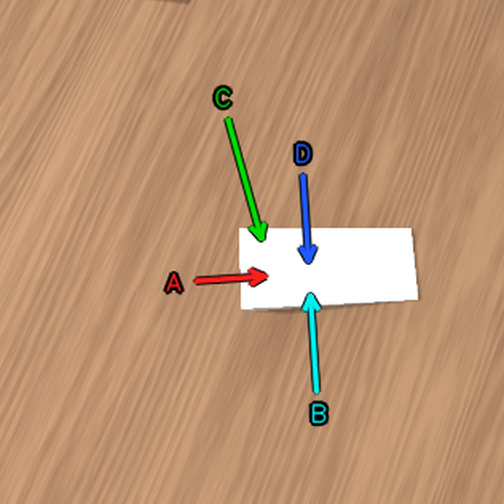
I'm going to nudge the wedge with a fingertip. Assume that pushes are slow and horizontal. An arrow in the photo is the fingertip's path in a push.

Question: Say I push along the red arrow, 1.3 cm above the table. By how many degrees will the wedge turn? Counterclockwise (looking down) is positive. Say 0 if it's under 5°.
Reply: 0
